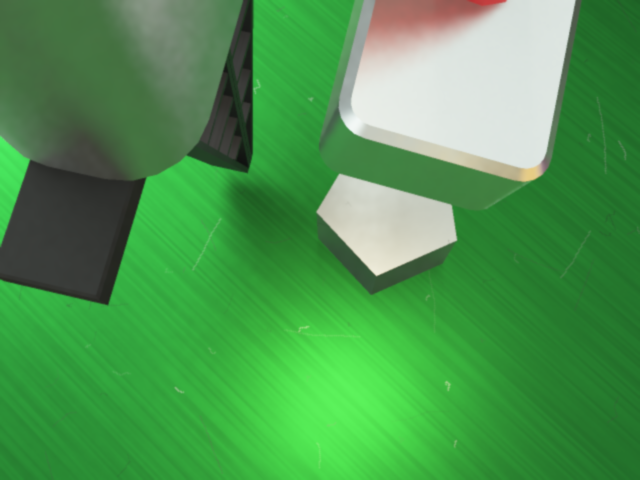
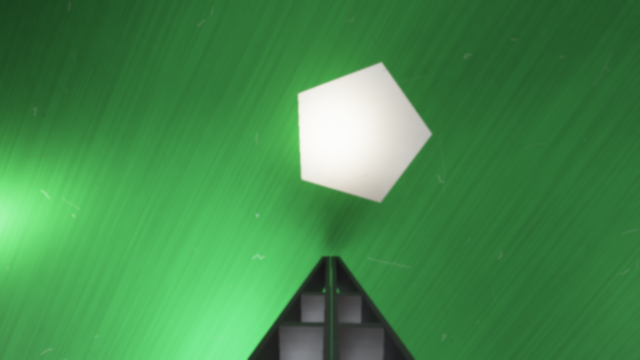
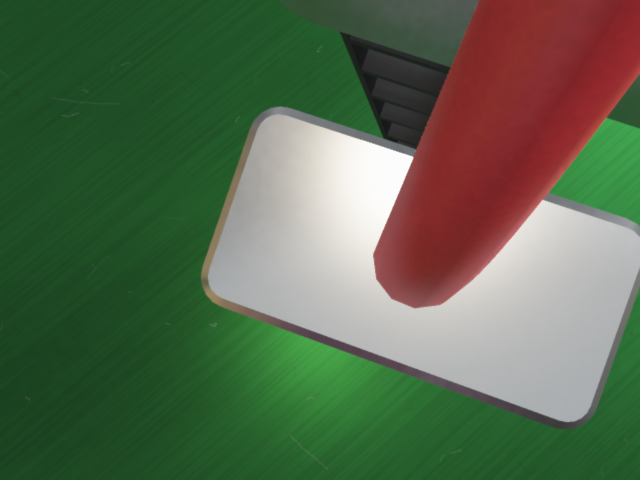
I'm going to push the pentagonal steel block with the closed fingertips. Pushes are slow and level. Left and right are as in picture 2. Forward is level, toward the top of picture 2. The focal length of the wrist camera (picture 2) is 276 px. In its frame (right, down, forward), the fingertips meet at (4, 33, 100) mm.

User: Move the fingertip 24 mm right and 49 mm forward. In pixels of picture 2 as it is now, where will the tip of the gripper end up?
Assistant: (404, 132)

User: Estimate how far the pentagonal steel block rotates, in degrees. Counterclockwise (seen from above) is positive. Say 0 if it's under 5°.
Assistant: 55

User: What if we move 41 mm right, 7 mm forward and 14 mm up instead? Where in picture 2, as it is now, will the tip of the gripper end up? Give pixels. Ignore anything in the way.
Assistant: (465, 274)
